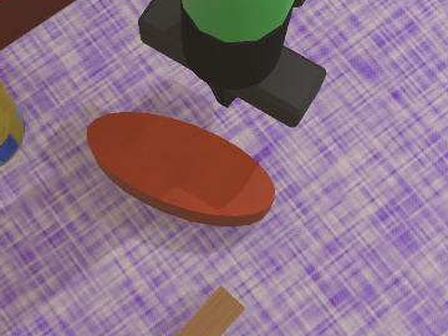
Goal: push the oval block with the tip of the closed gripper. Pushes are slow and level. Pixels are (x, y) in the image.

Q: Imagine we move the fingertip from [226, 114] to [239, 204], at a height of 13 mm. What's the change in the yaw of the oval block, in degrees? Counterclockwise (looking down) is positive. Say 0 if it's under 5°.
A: -28
